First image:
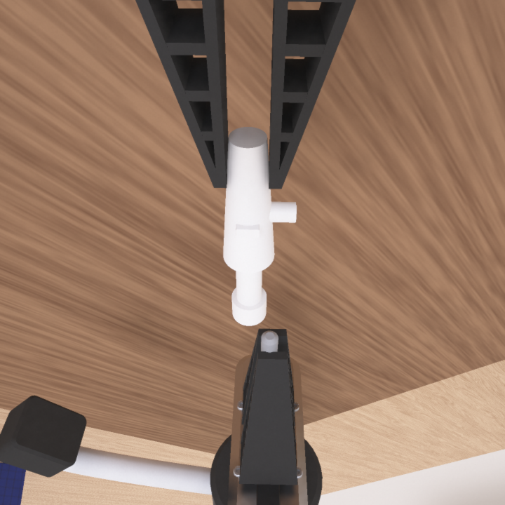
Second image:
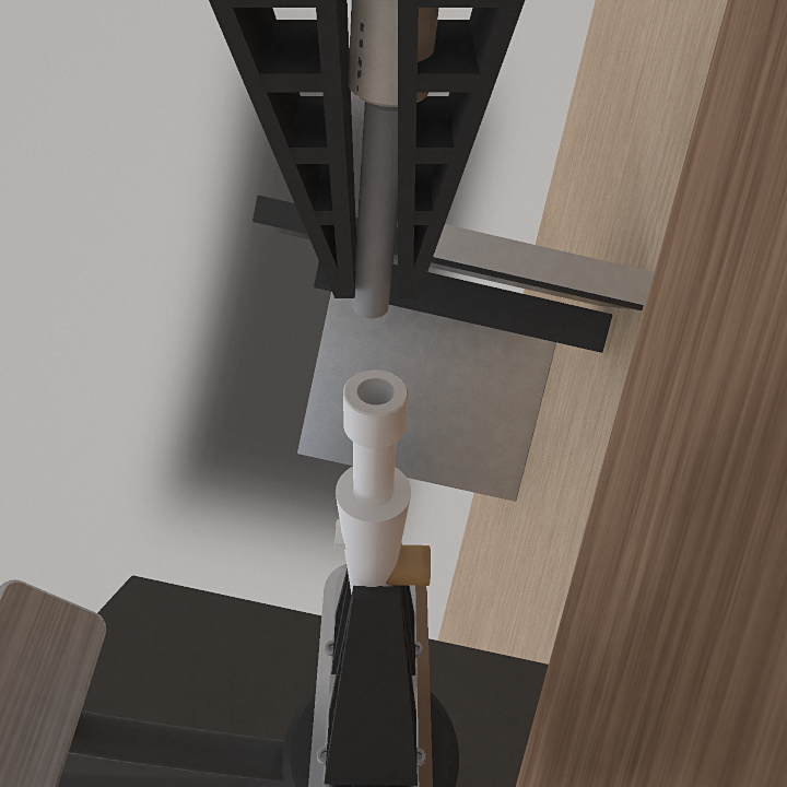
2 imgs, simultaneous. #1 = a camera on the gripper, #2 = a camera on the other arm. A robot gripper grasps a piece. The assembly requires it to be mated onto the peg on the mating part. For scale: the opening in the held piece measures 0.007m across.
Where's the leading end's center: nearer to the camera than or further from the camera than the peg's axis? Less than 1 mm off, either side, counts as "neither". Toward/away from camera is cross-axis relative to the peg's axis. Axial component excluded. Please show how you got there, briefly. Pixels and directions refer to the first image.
The first image: leading end at [249, 312], peg at [269, 335]
The second image: leading end at [375, 391], peg at [369, 313]
Let g be the gap along the axis, d the offset away from the first image's camera, and s the offset to the right in the first image
s ≈ -7.7 mm
In the first image it looks 7.9 mm out along the axis: 0.52 g + 0.85 d + 0.03 s = 7.9
In the second image it looks 14.3 mm out along the axis: 0.77 g - 0.02 d - 0.63 s = 14.3
Solving: g = 12.3 mm, d = 2.0 mm
Answer: Further
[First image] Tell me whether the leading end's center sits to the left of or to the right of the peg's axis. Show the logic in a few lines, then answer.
Leading end at [249, 312], peg at [269, 335]
Gap along the axis ≈ 12.3 mm
Pushed straight on, it lands at [249, 330]
Its miss has a component of 20.4 px to the left
Scale that way ≈ 2.64 px/mm
Offset = 20.4 / 2.64 = 7.7 mm
Answer: Left
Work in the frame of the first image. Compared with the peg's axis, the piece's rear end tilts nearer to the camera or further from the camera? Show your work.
If it were straight, the piece would be seen about 34° from end-on
It's seen about 37° from end-on
Its rear end leans 37 - 34 = 3° further from the camera, so its leading end points nearer to the camera
Answer: Further
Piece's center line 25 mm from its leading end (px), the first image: [248, 265]
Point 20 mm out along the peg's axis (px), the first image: [271, 305]
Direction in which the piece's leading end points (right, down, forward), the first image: [0.00, 0.70, 0.71]
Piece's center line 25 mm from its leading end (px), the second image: [373, 475]
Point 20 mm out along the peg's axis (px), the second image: [363, 390]
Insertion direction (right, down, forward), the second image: [0.09, -0.70, -0.70]
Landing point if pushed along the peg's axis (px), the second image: [380, 342]
